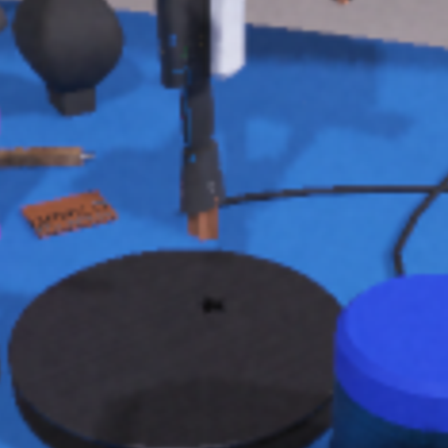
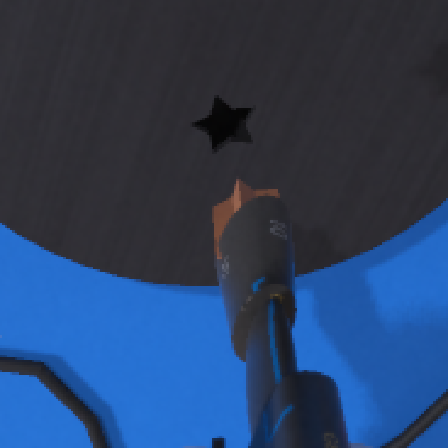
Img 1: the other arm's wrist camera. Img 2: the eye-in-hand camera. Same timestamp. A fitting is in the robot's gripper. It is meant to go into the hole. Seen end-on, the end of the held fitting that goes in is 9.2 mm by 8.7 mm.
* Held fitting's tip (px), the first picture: (205, 234)
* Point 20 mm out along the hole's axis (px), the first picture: (209, 245)
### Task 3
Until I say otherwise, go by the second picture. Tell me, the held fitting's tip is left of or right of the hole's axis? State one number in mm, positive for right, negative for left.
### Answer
1.5
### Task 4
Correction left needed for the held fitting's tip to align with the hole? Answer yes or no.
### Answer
Yes
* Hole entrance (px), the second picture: (225, 125)
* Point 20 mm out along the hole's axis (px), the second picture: (235, 193)
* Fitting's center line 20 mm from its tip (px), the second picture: (258, 286)
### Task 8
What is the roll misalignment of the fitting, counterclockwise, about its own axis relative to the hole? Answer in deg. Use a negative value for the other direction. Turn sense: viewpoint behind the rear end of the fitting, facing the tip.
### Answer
2
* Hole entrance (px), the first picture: (211, 304)
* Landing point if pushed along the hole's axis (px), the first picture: (207, 303)
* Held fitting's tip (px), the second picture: (247, 205)
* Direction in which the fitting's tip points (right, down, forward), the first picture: [0.03, 0.90, 0.44]
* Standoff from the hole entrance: 23.4 mm
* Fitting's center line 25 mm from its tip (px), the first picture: (200, 157)
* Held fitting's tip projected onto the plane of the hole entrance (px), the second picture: (235, 124)
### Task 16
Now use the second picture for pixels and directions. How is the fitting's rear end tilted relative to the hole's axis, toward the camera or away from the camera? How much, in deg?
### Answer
4° toward
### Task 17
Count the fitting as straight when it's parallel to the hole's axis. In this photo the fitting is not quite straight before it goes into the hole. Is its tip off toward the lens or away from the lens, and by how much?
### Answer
Away from the lens, 4°
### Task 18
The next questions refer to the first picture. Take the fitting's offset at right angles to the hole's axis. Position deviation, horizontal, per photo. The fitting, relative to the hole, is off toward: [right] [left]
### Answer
Left
